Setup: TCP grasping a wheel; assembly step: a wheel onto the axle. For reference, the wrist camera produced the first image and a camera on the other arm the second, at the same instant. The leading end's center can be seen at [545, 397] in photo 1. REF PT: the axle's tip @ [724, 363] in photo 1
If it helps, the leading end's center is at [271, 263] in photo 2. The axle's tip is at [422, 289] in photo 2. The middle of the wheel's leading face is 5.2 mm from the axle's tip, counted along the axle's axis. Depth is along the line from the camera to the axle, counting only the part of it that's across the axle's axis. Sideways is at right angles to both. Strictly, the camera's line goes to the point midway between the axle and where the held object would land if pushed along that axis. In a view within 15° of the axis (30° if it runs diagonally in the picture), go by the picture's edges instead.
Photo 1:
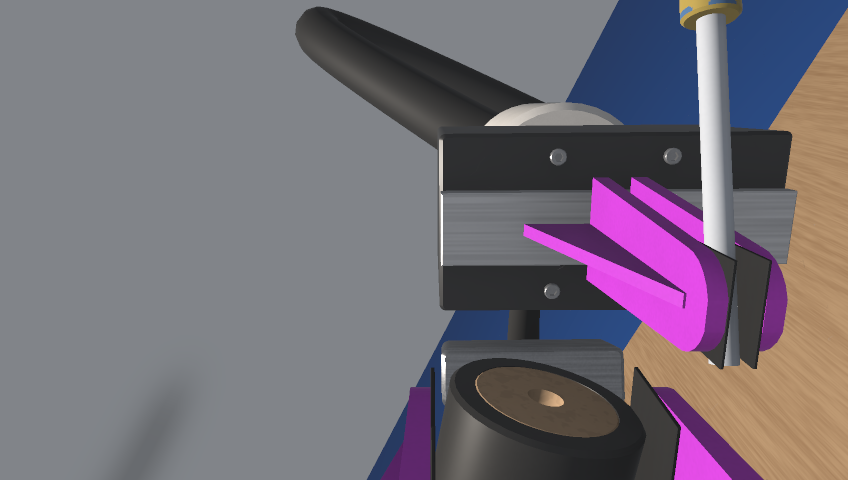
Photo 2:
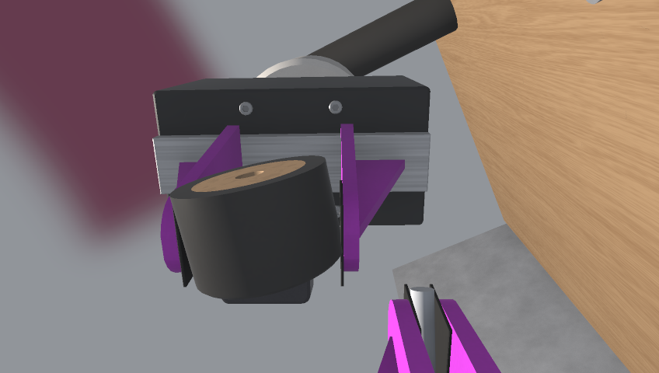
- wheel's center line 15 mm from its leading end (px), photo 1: [528, 471]
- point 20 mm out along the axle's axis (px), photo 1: [728, 472]
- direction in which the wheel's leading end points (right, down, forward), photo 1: [0.18, -0.97, -0.18]
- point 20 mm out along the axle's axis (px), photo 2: [420, 199]
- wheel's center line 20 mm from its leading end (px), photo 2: [251, 182]
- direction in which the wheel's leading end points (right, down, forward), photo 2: [0.20, 0.96, 0.21]
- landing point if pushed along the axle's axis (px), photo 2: [271, 285]
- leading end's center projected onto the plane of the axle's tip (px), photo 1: [545, 368]

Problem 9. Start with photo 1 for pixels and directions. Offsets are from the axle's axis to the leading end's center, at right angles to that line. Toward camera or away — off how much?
15.9 mm toward the camera.

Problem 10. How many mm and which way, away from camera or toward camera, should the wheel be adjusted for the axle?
15.9 mm away from the camera.

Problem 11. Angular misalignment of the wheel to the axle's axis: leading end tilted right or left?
right

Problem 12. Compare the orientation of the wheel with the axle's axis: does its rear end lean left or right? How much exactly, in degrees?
left, 15 degrees

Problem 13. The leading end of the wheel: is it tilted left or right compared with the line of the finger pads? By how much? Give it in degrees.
right, 11 degrees

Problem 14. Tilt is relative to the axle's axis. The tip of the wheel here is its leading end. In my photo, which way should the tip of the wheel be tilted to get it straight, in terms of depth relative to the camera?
Away from the camera

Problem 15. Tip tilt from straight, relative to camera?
10° toward the camera.

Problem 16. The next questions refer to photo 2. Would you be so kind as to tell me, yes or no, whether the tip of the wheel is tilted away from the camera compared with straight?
Yes

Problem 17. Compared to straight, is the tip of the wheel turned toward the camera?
No

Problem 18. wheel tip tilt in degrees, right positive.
10

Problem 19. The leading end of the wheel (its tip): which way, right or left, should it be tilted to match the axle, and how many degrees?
Left, 10°
